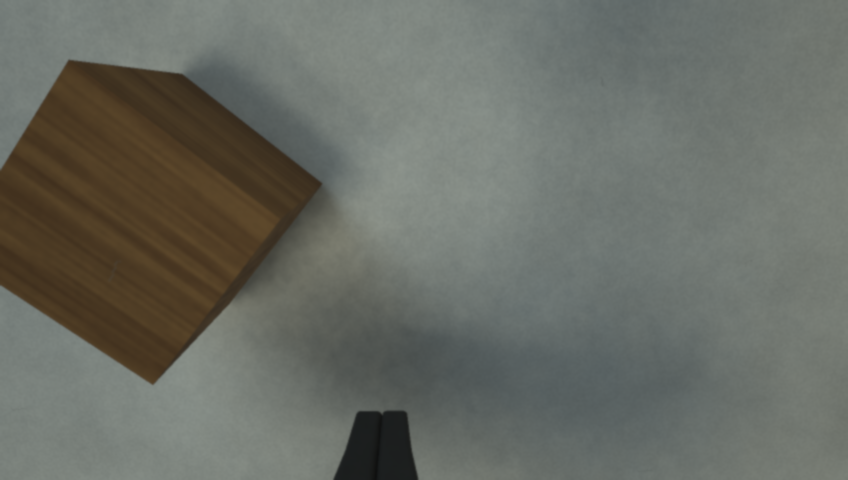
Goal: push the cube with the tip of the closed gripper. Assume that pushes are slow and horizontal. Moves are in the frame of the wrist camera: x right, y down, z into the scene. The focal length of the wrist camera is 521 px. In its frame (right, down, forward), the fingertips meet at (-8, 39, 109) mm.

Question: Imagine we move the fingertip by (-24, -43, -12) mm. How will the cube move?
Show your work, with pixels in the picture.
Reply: The push goes from (383, 428) to (247, 220).
In the picture, it goes mostly up.
The center of mass is at (169, 211). Projected to the push's height, it's at (136, 225).
The push's line passes right of the center of mass.
Pushing up, right of the center of mass, turns it counterclockwise.
Answer: It slides, and turns counterclockwise by about 20° (seen from above).
